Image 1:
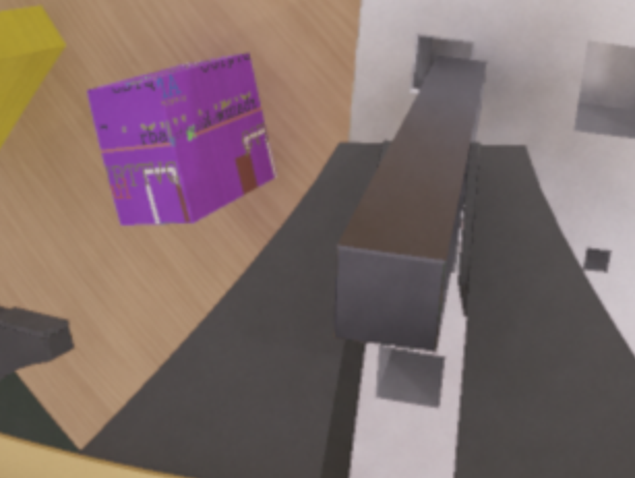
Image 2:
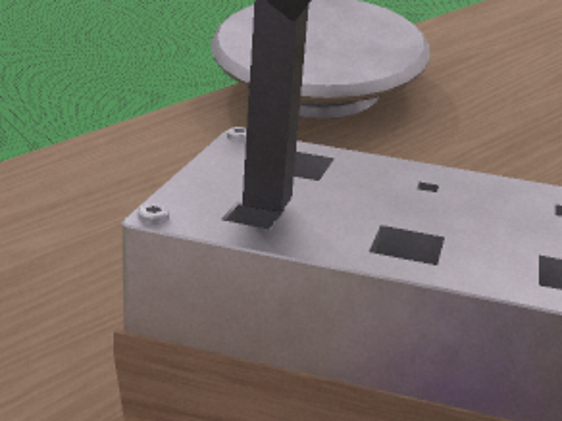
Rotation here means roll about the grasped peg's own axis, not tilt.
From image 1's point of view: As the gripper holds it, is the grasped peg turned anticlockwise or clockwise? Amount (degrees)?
7° clockwise
